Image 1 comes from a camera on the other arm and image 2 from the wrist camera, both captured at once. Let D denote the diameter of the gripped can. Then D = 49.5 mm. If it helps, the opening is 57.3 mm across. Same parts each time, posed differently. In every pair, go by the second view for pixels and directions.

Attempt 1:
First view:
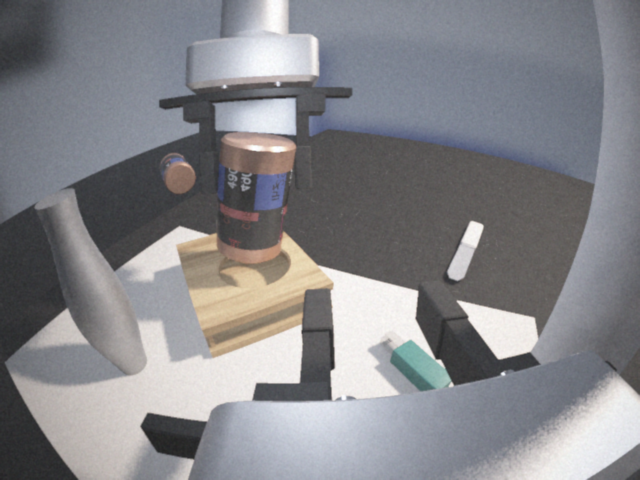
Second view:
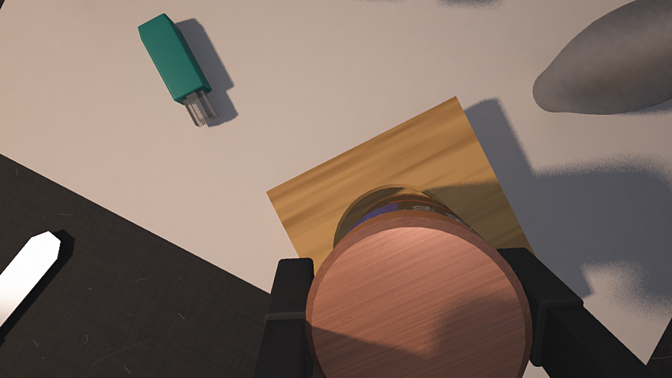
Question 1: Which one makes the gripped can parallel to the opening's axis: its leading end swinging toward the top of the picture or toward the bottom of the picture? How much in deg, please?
2 degrees down

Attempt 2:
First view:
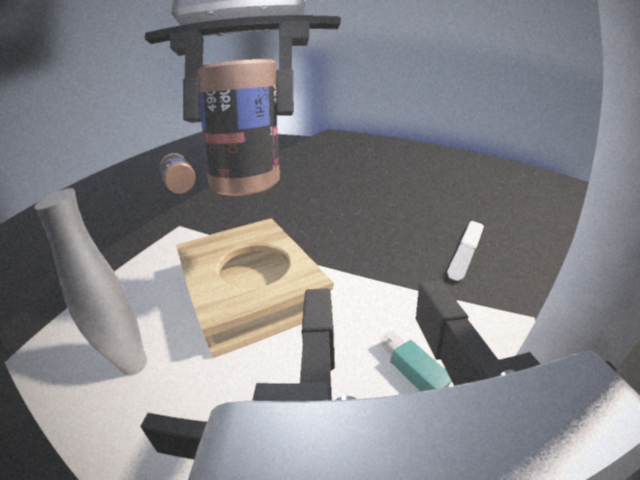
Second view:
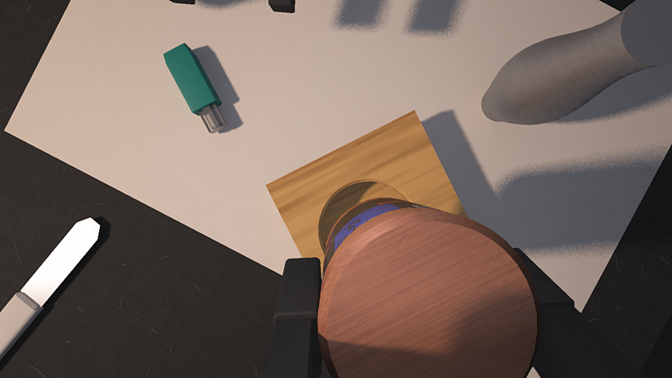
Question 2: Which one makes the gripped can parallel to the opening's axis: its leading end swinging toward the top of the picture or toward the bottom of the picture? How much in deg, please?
0 degrees

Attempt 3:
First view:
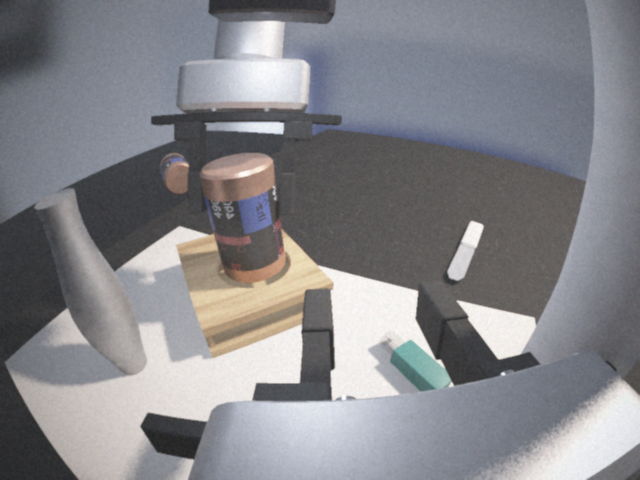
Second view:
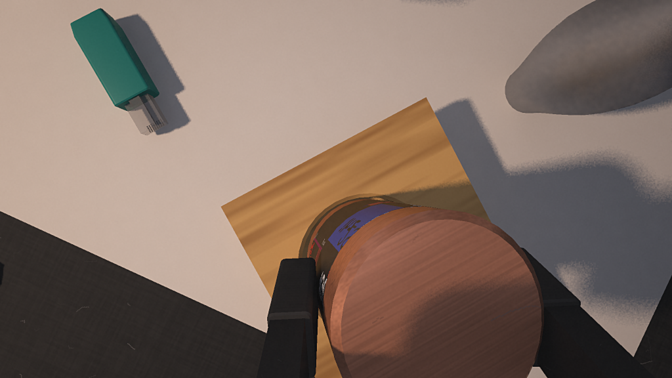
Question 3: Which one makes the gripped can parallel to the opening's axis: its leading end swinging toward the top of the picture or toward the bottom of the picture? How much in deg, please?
0 degrees
